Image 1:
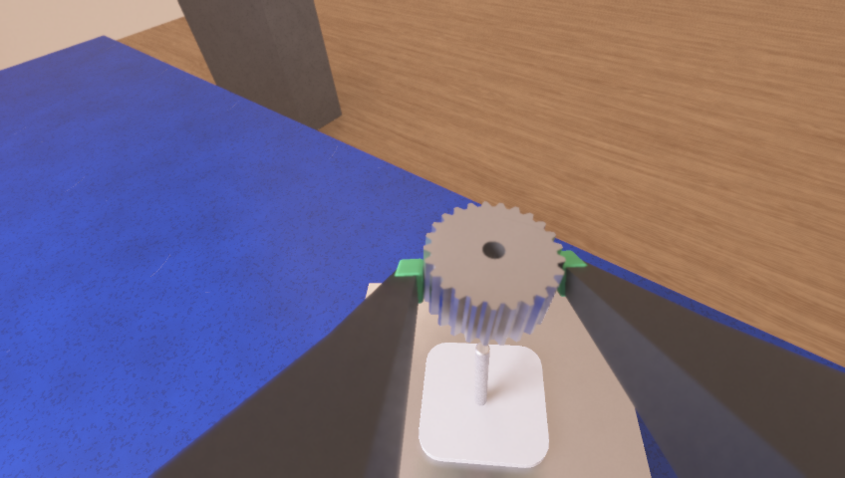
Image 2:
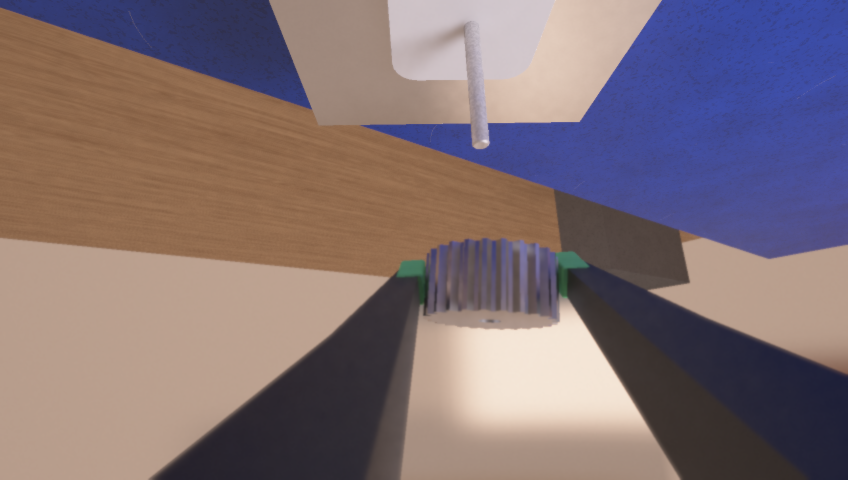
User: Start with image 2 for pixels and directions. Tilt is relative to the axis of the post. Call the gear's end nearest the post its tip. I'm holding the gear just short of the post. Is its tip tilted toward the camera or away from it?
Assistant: Away from the camera.

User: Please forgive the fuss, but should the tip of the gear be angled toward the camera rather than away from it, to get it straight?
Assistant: Yes

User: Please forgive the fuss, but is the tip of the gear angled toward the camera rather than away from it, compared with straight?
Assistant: No

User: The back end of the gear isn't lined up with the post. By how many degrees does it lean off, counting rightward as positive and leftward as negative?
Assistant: -5°

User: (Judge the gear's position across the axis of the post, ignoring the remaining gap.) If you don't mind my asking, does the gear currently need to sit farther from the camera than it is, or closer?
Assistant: farther
